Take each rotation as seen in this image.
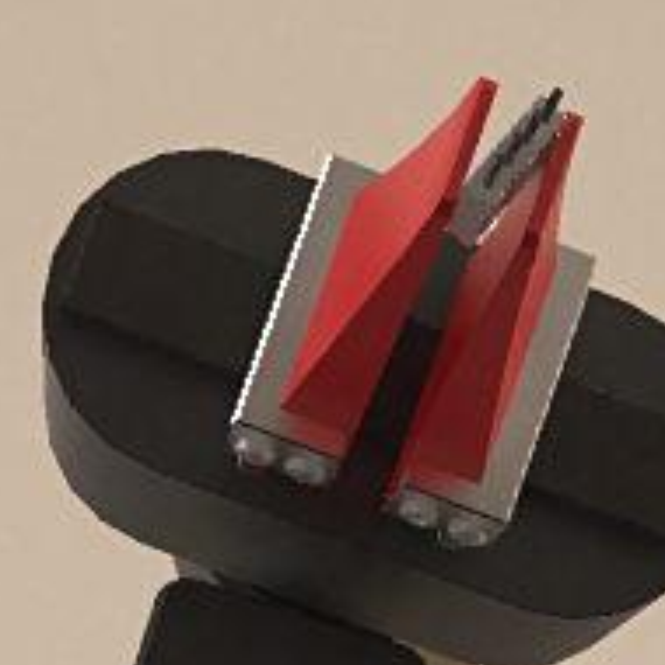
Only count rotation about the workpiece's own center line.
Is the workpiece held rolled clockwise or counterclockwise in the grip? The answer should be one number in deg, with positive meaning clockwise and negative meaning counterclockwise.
21
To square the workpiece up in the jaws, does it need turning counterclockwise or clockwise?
counterclockwise
